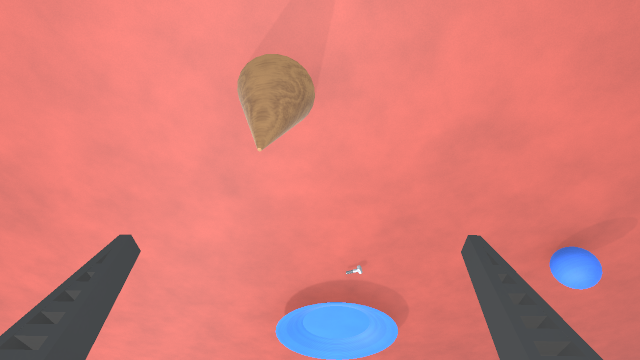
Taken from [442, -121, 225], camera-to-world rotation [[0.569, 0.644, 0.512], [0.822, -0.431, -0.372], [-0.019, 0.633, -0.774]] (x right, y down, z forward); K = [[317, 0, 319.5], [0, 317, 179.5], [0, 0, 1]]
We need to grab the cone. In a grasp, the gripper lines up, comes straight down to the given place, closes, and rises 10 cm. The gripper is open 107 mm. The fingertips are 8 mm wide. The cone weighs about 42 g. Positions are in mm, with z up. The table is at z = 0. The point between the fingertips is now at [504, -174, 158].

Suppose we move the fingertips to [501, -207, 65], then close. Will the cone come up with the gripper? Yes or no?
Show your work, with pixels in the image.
Open fingertips: [171, 136] and [352, 135]
Their height above the table: 65 mm
Way in: clear.
The fingers overlap it by 11 mm from their tips.
Width at the pads: 9 mm
Once gripped, the pads press on it about 20° from head-on.
Weight: about 42 g
Center of mass: [272, 105], 1 mm horizontally from the middle of where it's gripped
The pads can hold that.
Answer: Yes

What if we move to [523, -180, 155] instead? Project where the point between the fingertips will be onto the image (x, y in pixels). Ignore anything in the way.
[316, 270]

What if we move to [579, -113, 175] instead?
[573, 338]

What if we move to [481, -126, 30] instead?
[359, 5]

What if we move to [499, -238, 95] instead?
[206, 190]

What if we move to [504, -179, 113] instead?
[295, 168]

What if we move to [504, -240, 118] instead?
[198, 227]

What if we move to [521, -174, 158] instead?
[327, 269]
